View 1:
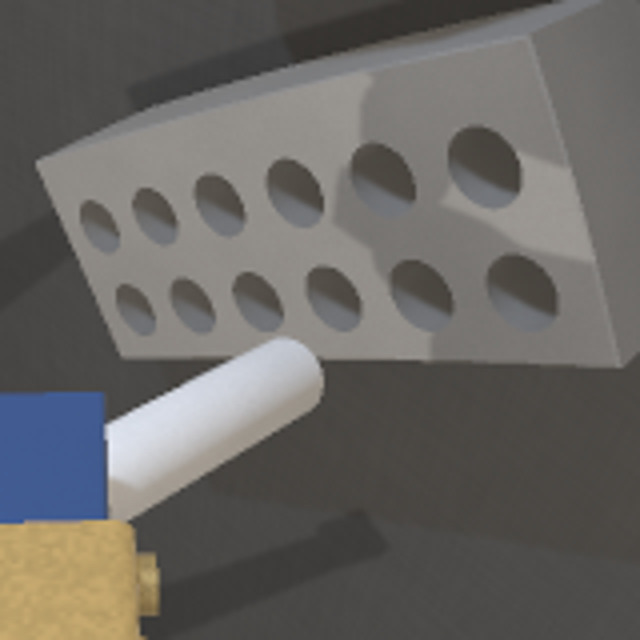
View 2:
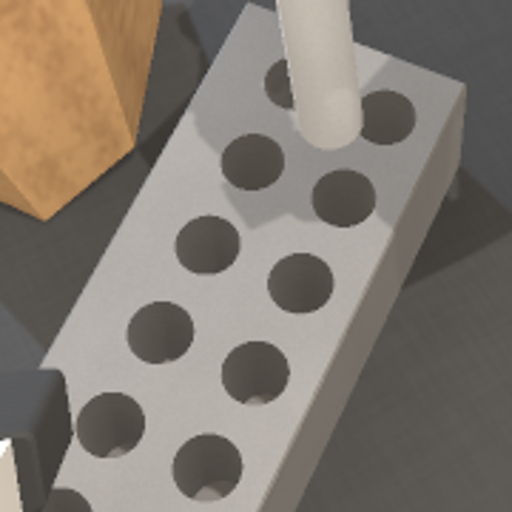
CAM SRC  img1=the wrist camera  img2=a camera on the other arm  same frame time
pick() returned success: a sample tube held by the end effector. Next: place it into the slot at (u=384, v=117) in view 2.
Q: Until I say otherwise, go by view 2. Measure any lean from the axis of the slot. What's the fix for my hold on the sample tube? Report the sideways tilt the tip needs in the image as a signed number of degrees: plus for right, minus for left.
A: -4°

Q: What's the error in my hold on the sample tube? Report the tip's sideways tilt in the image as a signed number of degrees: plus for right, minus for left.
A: 4°

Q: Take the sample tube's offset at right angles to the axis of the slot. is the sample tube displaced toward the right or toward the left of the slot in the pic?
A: toward the left

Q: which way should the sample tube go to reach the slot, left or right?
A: right

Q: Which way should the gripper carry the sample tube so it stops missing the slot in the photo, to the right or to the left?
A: It should carry it to the right.

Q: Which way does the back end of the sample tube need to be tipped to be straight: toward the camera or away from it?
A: The back end needs to be tipped toward the camera.

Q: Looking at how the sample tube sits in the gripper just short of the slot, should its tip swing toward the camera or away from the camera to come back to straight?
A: Its tip should swing 11° away from the camera.

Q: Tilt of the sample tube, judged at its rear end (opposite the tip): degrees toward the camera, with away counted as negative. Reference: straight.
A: -11°

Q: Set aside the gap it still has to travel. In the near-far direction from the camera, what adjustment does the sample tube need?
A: Move it farther from the camera.

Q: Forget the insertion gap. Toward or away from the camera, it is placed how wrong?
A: Too much toward the camera

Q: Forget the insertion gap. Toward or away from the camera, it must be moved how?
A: Away from the camera
